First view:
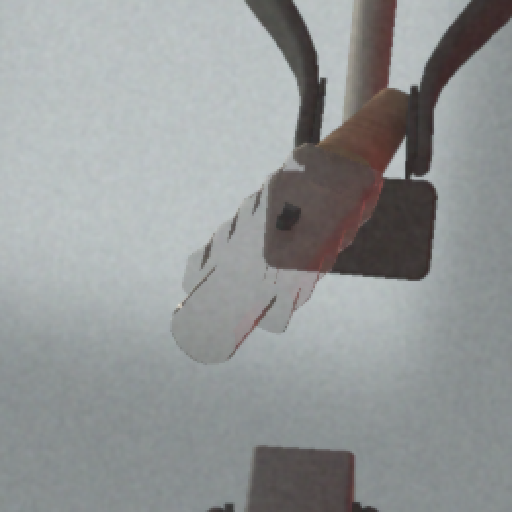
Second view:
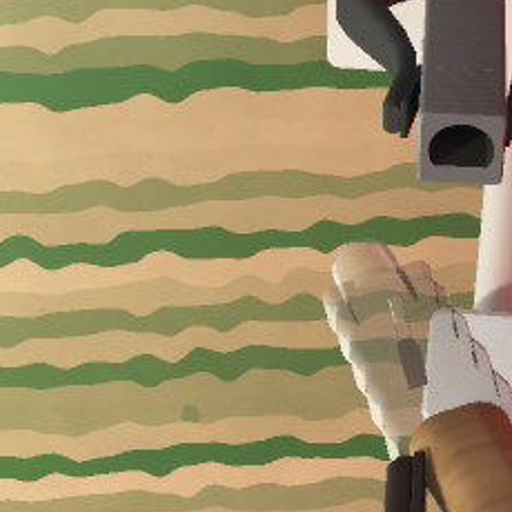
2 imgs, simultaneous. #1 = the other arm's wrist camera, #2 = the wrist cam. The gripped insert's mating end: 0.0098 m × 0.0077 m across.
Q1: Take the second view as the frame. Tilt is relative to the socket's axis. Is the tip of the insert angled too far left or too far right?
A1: Too far left
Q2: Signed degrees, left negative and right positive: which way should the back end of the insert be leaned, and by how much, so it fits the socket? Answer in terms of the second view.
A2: -15.2°
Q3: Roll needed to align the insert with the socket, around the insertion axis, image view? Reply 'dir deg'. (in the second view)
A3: cw 11.7
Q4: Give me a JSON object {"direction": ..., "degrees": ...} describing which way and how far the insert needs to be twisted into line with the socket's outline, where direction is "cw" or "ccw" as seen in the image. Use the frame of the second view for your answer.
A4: {"direction": "cw", "degrees": 11.7}
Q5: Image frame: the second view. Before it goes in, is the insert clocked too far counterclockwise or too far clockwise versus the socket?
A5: counterclockwise
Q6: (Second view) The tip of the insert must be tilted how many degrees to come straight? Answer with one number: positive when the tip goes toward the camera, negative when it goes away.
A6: +20.7°
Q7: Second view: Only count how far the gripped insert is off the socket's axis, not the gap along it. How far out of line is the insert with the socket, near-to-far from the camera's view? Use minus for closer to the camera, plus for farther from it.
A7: +14.2 mm
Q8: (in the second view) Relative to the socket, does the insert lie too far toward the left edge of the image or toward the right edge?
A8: It lies too far toward the left edge.
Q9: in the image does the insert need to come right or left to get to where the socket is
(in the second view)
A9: right
